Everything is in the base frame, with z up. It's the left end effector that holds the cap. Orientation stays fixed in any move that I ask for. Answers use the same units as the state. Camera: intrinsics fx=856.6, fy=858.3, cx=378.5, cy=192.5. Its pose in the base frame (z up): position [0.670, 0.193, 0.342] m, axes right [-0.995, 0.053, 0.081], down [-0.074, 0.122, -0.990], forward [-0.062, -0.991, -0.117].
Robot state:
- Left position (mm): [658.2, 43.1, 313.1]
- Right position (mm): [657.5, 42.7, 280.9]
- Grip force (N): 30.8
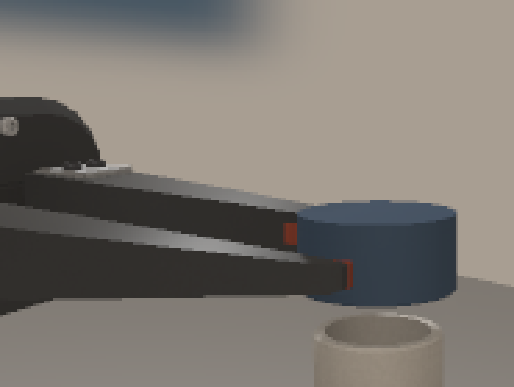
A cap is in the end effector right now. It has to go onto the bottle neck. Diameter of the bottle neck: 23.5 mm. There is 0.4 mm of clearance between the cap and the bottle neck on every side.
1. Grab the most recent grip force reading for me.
30.8 N
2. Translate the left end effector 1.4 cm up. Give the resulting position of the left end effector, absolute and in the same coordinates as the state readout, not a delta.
[658.2, 43.1, 327.1]
